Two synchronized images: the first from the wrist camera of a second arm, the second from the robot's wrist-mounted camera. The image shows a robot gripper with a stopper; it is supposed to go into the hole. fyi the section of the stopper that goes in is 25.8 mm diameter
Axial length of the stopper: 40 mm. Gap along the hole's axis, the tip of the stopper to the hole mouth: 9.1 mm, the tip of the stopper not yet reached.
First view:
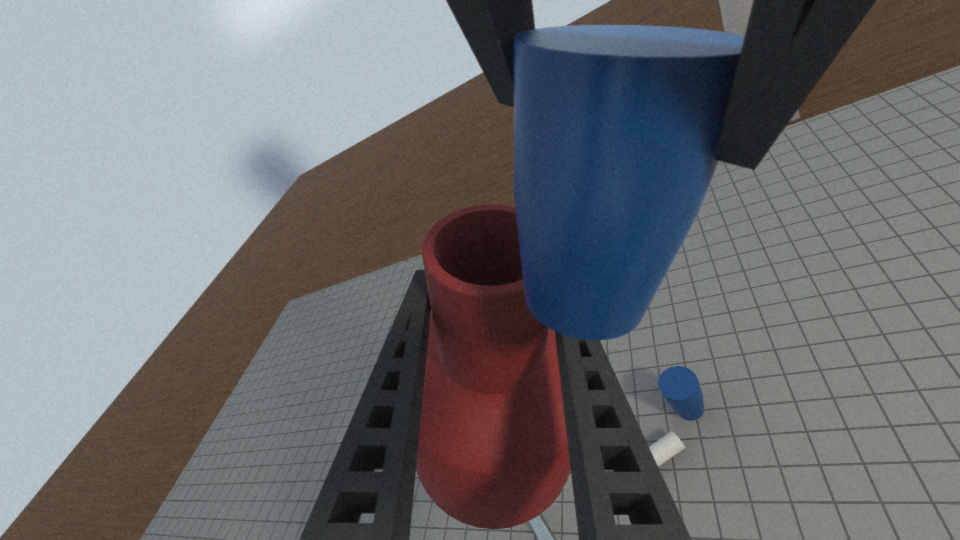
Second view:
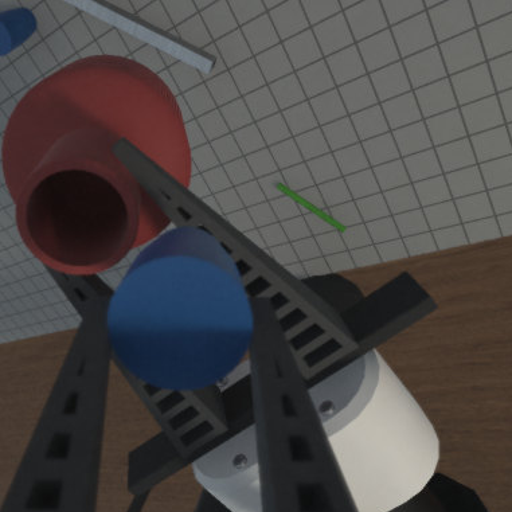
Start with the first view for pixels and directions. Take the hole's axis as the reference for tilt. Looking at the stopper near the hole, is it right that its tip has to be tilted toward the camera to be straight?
No

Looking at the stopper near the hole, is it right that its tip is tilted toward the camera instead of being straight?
Yes

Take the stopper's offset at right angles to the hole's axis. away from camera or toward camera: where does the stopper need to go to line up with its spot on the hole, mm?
away from camera, 22.7 mm

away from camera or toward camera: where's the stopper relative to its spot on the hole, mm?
toward camera, 22.7 mm
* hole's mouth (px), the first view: (490, 244)
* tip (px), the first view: (582, 298)
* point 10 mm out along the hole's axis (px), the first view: (490, 209)
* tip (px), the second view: (186, 265)
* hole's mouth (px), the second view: (77, 219)
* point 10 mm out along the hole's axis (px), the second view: (72, 233)
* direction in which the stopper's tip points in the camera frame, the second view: [0.06, -0.32, 0.94]
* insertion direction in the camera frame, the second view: [-0.03, -0.45, 0.89]
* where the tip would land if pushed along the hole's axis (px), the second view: (184, 251)
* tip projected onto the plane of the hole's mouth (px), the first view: (575, 330)

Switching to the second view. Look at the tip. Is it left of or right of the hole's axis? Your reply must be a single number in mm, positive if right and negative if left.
29.2

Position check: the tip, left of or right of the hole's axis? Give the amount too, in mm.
29.2 mm right
